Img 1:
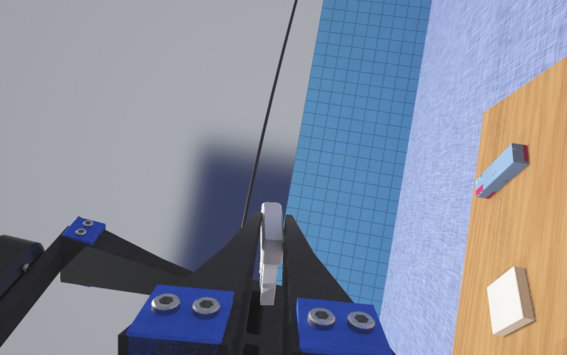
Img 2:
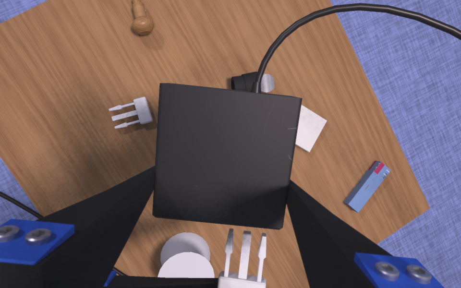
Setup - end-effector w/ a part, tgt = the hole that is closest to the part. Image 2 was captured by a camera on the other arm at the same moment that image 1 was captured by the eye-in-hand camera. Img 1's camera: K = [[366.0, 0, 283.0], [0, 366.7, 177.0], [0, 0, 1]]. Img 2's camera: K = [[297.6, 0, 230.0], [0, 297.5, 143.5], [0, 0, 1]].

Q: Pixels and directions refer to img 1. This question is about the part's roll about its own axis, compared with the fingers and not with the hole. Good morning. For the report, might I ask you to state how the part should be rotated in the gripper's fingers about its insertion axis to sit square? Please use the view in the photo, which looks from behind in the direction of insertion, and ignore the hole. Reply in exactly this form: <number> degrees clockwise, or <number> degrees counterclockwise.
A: 6 degrees clockwise

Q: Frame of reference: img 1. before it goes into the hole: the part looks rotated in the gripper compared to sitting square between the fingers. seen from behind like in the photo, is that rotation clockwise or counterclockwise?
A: counterclockwise

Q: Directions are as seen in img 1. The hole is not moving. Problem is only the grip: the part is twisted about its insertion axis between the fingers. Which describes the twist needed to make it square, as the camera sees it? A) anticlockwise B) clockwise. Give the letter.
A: B

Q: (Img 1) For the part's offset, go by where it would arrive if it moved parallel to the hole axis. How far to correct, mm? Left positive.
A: 1.2 mm

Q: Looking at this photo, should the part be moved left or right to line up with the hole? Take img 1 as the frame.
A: It should be moved left.

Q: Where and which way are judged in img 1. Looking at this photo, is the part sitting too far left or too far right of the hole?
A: It's sitting too far right.

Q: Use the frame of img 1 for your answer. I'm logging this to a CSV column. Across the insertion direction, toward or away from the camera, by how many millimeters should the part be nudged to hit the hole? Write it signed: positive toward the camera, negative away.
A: 5.8

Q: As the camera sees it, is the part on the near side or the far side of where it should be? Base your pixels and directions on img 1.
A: the far side

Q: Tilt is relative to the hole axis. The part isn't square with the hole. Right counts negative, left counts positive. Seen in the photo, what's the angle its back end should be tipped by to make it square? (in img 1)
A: -8°

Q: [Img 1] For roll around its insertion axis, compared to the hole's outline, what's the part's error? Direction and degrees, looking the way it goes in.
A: Counterclockwise 6°
